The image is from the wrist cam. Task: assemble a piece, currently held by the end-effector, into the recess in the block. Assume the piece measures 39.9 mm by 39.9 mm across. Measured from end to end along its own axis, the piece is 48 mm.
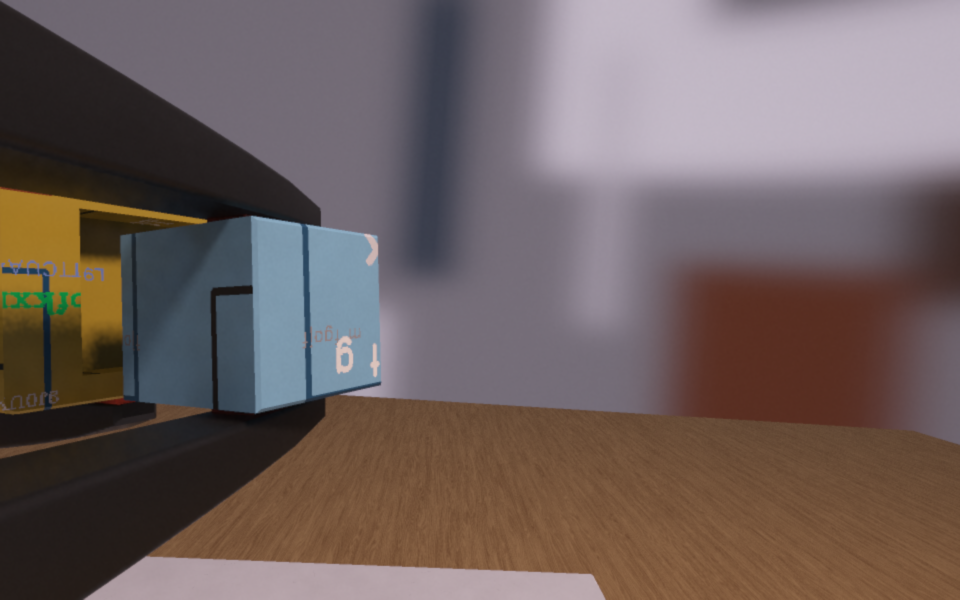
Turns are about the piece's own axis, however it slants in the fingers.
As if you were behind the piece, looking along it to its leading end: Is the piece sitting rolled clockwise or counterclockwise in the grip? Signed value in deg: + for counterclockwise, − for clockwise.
0.0
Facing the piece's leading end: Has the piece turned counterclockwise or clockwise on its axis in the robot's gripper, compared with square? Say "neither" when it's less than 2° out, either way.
neither
